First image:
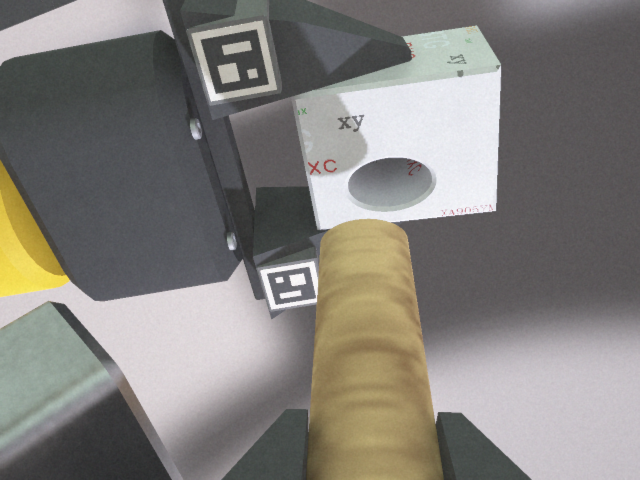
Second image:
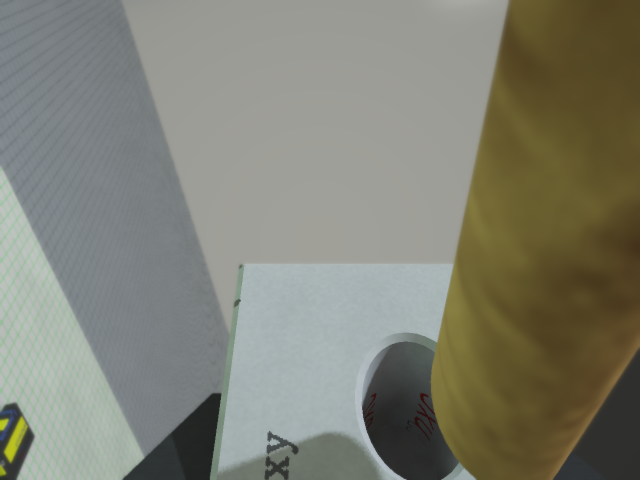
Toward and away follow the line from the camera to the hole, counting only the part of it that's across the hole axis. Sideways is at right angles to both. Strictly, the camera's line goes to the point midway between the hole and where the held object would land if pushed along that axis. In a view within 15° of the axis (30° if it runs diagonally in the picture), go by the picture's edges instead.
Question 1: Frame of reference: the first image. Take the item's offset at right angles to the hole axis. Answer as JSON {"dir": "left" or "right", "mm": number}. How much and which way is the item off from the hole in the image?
{"dir": "left", "mm": 8}
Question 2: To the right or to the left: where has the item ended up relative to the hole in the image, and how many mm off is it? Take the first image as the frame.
To the left, 8 mm
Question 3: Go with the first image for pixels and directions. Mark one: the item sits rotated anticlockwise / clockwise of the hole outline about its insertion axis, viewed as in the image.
clockwise
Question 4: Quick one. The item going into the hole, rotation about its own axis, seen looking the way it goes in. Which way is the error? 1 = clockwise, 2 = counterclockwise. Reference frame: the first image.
1
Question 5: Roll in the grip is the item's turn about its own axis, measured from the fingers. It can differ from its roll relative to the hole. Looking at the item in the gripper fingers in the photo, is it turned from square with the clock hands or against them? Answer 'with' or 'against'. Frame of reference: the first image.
against
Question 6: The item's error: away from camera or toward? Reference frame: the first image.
Away from the camera.
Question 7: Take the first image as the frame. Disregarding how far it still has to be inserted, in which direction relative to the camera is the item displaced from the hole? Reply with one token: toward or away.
away
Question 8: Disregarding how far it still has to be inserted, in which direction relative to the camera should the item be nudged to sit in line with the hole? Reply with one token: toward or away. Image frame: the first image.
toward
